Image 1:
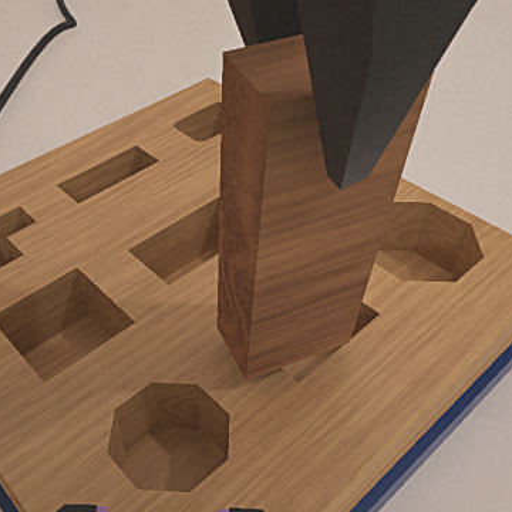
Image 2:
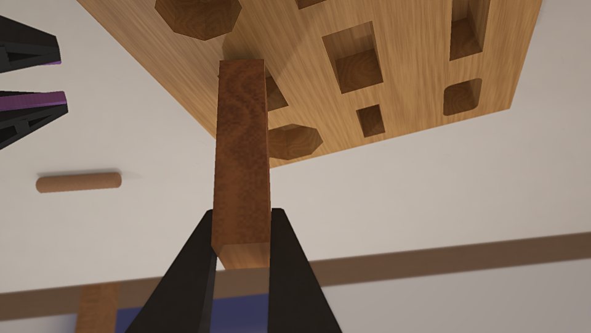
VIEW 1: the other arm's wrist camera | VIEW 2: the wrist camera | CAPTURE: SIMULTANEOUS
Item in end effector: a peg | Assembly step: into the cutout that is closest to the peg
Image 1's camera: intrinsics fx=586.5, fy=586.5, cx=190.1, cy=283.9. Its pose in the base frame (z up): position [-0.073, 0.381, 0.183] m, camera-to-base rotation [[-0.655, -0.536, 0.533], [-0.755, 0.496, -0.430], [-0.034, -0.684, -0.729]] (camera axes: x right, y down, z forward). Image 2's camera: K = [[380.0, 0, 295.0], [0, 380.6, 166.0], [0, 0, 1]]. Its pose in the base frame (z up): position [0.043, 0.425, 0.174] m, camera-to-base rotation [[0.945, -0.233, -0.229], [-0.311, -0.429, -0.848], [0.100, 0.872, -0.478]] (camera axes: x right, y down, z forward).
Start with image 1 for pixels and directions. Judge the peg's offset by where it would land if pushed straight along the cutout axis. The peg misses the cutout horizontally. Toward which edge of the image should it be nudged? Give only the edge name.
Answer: right
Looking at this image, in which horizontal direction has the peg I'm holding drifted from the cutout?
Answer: To the left.
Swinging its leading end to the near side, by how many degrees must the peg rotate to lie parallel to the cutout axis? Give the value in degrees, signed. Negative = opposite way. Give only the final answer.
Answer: 2
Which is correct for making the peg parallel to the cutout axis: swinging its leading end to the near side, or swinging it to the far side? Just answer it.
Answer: near side
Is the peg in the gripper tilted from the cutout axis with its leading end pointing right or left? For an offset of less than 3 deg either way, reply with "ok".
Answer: ok
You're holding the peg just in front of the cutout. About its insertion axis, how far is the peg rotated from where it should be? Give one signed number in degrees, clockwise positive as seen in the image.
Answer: +19°
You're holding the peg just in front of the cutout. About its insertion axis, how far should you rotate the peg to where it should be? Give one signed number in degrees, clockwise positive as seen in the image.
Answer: -19°
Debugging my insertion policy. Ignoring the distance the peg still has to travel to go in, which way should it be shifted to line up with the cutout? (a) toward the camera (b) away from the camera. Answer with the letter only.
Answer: b
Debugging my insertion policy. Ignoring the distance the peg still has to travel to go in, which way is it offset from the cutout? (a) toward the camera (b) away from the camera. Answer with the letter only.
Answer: a
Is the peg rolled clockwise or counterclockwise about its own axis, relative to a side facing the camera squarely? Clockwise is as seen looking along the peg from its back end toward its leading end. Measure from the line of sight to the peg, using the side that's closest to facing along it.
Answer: counterclockwise
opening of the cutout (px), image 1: (309, 323)
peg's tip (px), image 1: (282, 334)
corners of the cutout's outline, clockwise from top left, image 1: (238, 332), (319, 272), (380, 314), (298, 382)
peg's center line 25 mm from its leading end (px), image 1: (292, 274)
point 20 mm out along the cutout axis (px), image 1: (318, 275)
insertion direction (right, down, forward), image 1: [0.03, 0.68, 0.73]
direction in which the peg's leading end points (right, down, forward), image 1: [0.02, 0.66, 0.75]
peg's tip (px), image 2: (245, 84)
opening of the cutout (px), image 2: (255, 91)
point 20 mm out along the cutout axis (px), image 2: (257, 124)
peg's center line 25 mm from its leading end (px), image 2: (245, 128)
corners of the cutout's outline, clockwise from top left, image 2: (216, 75), (263, 60), (288, 105), (248, 117)
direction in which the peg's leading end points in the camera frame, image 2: [-0.06, -0.87, 0.48]
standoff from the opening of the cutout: 4.9 mm
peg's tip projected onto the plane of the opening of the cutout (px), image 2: (245, 76)
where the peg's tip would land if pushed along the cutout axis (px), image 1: (280, 345)
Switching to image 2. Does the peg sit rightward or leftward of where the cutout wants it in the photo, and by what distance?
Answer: Leftward, 4.5 mm
